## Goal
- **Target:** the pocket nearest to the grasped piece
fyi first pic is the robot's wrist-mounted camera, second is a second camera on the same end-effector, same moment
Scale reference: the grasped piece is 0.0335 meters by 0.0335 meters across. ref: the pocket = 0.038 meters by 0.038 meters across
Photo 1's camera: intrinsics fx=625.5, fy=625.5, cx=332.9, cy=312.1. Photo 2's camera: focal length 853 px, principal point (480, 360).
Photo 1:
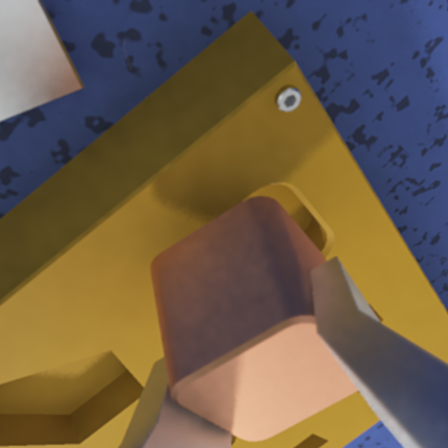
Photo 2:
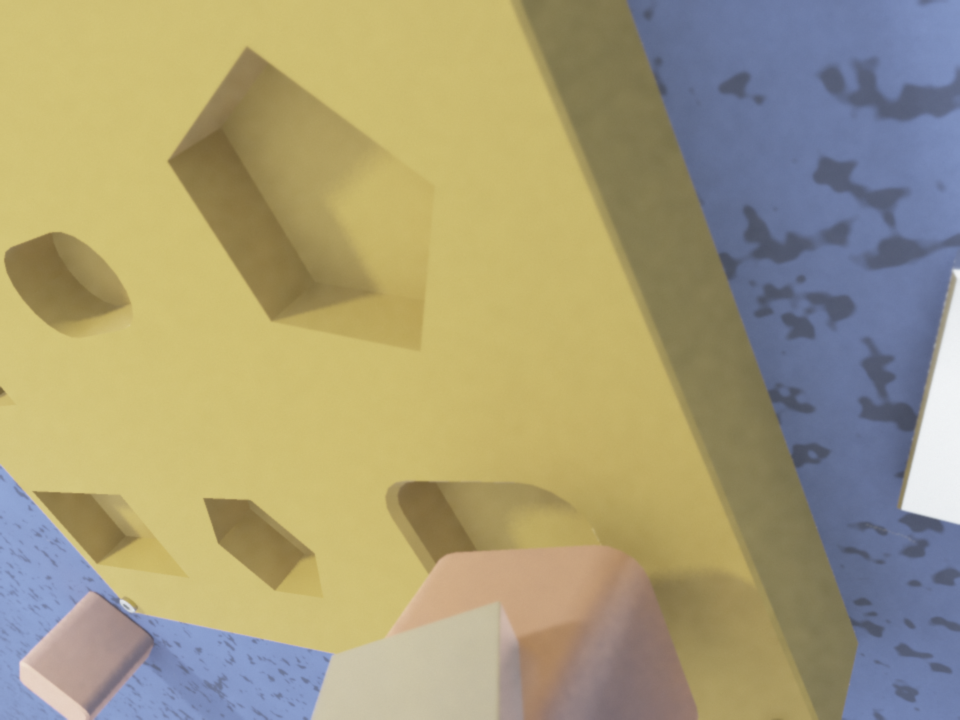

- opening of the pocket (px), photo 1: (255, 258)
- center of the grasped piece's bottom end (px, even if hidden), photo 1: (242, 264)
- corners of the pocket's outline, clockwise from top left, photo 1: (158, 273), (280, 176), (337, 245), (236, 324)
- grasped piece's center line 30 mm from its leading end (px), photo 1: (271, 365)
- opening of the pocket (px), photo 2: (512, 572)
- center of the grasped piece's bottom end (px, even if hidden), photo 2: (564, 639)
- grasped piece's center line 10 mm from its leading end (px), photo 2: (540, 691)
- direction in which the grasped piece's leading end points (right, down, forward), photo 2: [0.41, -0.44, 0.80]
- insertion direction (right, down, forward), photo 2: [0.47, -0.60, 0.65]
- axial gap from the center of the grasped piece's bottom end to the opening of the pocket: 1.1 cm
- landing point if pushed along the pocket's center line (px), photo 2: (594, 578)
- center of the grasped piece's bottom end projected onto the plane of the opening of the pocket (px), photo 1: (223, 232)

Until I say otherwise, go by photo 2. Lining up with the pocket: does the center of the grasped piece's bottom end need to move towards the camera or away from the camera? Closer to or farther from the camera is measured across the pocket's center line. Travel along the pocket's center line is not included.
away

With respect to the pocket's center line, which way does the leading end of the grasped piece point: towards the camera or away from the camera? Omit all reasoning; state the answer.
away

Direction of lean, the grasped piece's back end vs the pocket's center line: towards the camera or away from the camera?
towards

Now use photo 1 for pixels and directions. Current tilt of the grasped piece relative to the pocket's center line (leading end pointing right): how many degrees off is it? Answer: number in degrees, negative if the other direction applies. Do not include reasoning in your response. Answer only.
11

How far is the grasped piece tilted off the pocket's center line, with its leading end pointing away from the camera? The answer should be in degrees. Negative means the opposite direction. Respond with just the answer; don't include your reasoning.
7

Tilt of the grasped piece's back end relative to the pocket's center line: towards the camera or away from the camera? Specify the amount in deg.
towards, 7°
